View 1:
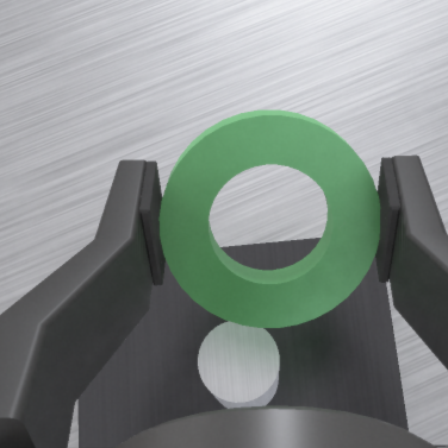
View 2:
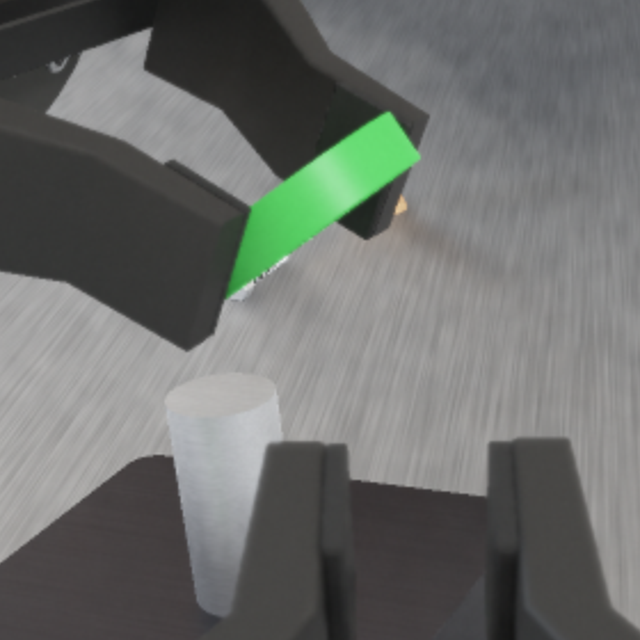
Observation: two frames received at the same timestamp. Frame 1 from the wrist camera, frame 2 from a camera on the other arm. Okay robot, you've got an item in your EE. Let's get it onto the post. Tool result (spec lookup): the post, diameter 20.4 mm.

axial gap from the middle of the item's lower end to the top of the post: 33 mm
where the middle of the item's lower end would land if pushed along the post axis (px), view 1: (269,253)
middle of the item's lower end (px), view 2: (303,243)

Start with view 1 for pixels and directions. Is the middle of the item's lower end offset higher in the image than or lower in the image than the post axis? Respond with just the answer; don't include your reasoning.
higher

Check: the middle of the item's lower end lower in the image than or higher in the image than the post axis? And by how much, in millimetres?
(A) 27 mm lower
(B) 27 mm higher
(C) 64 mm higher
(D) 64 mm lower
B
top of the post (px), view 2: (220,394)
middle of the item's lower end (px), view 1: (268,214)

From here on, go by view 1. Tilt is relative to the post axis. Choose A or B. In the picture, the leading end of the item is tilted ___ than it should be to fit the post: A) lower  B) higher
B

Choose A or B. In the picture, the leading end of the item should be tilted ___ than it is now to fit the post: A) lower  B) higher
A
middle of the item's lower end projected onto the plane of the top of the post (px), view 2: (325,432)
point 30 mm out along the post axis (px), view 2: (197,235)
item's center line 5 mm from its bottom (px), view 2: (285,217)
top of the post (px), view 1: (238,360)
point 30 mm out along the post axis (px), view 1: (232,342)
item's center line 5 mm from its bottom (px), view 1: (269,220)

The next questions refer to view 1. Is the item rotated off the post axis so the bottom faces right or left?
left

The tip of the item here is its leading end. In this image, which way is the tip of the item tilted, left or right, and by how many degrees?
Left, 3.5 degrees

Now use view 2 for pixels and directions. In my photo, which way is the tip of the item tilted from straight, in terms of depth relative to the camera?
Toward the camera

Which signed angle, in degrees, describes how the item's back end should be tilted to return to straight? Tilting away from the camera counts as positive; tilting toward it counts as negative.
-18.7°
